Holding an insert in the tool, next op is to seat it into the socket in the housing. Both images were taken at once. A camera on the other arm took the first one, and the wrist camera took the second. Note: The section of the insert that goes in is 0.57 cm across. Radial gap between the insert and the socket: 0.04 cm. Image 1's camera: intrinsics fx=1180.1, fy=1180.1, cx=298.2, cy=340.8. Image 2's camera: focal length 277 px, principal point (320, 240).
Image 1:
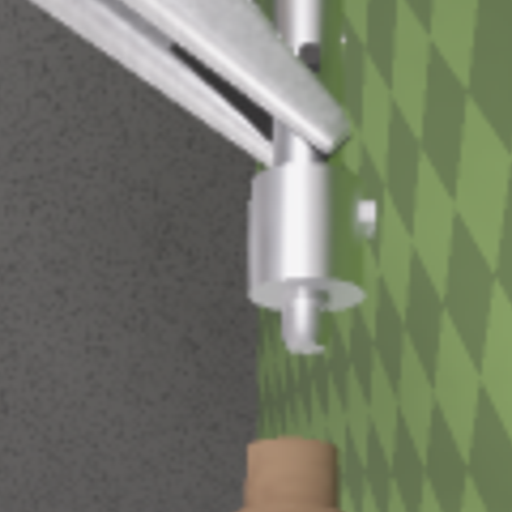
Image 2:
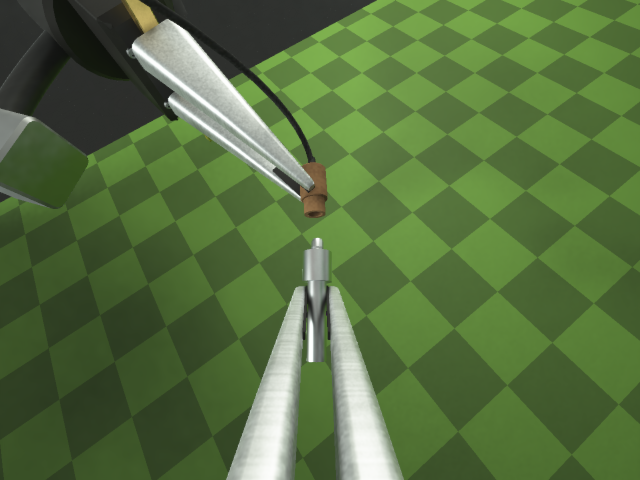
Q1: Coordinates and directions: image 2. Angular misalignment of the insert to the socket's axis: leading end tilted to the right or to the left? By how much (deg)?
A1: Right, 3.7°
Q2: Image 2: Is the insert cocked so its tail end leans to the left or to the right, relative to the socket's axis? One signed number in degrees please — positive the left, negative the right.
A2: 3.7
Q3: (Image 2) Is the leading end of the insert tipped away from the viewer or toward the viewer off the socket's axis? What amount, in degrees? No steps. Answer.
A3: Away, 0.6°
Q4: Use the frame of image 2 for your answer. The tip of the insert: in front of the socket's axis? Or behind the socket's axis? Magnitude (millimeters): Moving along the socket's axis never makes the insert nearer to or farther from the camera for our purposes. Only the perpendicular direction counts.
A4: Behind, 1.2 mm
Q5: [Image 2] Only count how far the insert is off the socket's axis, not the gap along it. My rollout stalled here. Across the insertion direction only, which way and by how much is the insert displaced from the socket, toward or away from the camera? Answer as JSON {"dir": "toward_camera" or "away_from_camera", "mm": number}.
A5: {"dir": "away_from_camera", "mm": 1.2}
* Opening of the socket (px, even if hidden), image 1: (293, 449)
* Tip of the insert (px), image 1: (306, 348)
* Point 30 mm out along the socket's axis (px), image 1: (298, 202)
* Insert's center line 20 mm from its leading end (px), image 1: (307, 185)
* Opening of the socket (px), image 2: (315, 214)
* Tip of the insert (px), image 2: (317, 239)
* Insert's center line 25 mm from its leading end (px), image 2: (316, 293)
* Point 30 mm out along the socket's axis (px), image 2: (318, 277)
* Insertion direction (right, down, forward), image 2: [-0.06, -0.96, 0.27]
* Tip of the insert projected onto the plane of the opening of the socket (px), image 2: (315, 215)
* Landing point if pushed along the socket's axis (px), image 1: (304, 450)
